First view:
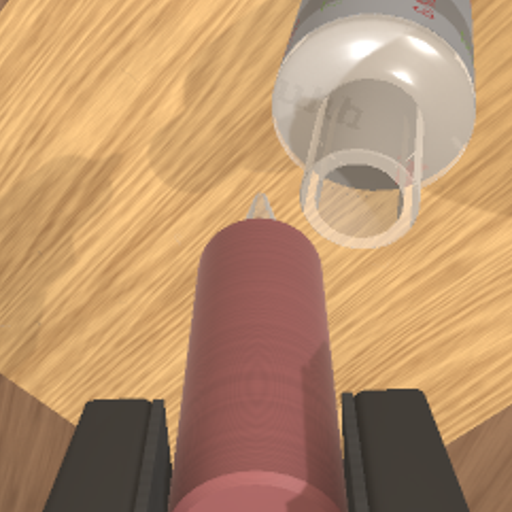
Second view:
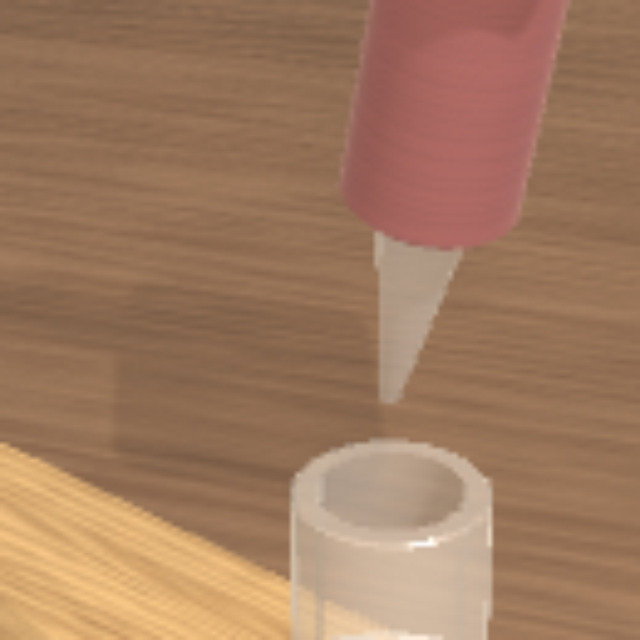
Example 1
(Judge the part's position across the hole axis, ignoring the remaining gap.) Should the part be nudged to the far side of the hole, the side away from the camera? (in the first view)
No

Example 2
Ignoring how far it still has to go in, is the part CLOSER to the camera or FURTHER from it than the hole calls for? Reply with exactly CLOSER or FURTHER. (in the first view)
FURTHER

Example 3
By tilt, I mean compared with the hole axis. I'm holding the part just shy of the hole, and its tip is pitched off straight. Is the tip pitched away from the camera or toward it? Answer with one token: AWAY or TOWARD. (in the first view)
AWAY

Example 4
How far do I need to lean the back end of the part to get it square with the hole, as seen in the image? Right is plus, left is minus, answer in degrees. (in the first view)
-7.5°

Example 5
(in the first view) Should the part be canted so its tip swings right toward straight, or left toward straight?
Right

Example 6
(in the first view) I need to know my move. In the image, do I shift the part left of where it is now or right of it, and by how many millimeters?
Right of it, 18.6 mm
